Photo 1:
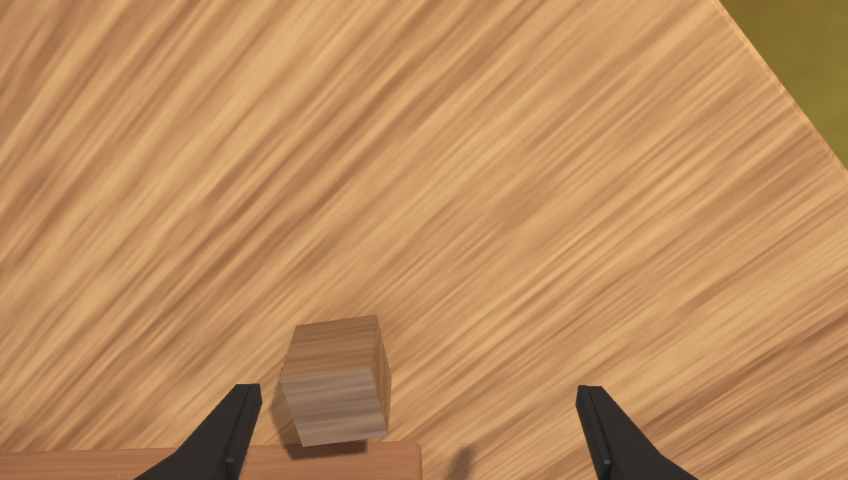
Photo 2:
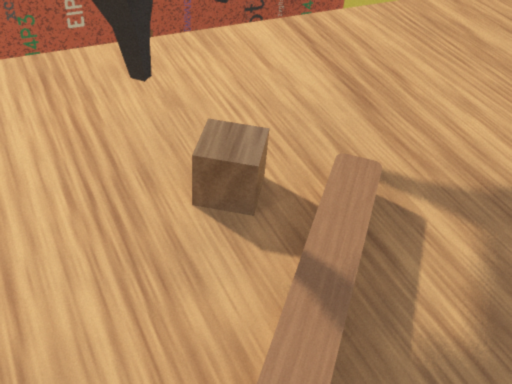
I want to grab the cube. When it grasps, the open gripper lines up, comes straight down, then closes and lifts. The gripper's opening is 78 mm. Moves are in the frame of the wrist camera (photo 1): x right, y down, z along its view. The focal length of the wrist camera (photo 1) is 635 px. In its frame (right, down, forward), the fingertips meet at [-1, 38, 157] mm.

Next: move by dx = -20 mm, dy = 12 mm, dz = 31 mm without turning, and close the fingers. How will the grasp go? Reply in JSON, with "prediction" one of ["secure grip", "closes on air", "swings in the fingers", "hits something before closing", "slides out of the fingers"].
{"prediction": "closes on air"}
